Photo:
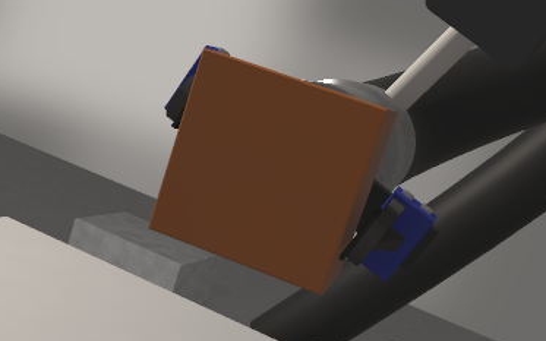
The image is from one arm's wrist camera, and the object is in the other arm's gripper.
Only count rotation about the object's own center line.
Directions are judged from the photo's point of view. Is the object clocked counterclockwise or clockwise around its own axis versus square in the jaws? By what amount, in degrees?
Counterclockwise, 18.2°
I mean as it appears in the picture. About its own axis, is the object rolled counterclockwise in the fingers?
Yes
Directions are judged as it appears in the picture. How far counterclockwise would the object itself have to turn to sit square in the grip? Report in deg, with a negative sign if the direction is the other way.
-18.2
